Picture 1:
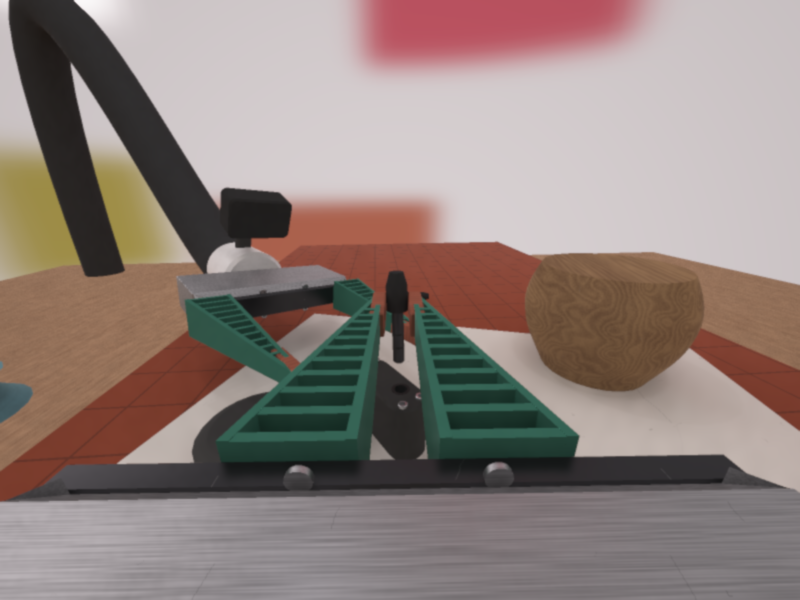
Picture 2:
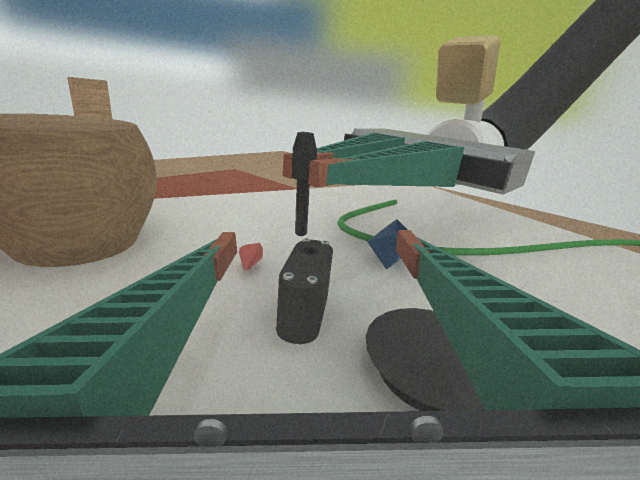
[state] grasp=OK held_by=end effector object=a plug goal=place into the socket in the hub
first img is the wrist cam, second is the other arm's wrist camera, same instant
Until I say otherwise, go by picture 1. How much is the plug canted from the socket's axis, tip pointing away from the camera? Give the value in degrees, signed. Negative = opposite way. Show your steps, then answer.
Tip at (398, 361)
50 mm back along its center line: (396, 272)
If it were straight, that would be at (398, 273)
The difference has a component of 1.6 px farther from the camera
At about 0.52 px/mm, that's 1.6 / 0.52 = 3.1 mm
Its back end leans asin(3.1 / 50) = 4° that way, so its tip points closer to the camera
=> -4
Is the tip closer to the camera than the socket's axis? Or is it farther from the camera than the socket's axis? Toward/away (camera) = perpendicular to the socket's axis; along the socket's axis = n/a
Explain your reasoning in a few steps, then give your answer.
Picture 1: tip at (398, 361), socket at (400, 389)
Picture 2: tip at (300, 234), socket at (309, 250)
Let g be the gap along the axis, d the offset away from picture 1's camera, and s the offset to the right in picture 1
s ≈ -0.8 mm
In picture 1 it looks 14.4 mm out along the axis: 0.81 g + 0.59 d = 14.4
In picture 2 it looks 8.0 mm out along the axis: 0.91 g - 0.31 d + 0.29 s = 8.0
Solving: g = 11.8 mm, d = 8.2 mm
=> Farther
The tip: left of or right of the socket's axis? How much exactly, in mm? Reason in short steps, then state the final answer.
Tip at (398, 361), socket at (400, 389)
Gap along the axis ≈ 11.8 mm
Pushed straight in, it lands at (399, 380)
Its miss has a component of 1.4 px left
Scale that way ≈ 1.82 px/mm
Offset = 1.4 / 1.82 = 0.8 mm
=> 0.8 mm left
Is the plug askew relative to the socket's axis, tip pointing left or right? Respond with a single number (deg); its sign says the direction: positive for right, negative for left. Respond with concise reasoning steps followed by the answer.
Tip at (398, 361)
50 mm back along its center line: (396, 272)
If it were straight, that would be at (398, 273)
The difference has a component of 2.0 px left
At about 2.01 px/mm, that's 2.0 / 2.01 = 1.0 mm
Its back end leans asin(1.0 / 50) = 1° that way, so its tip points right
=> 1
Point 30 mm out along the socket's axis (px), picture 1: (400, 338)
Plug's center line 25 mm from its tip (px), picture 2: (303, 187)
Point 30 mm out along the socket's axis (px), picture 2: (314, 197)
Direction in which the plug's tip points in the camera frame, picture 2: [-0.07, 0.89, 0.44]
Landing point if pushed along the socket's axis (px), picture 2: (299, 255)
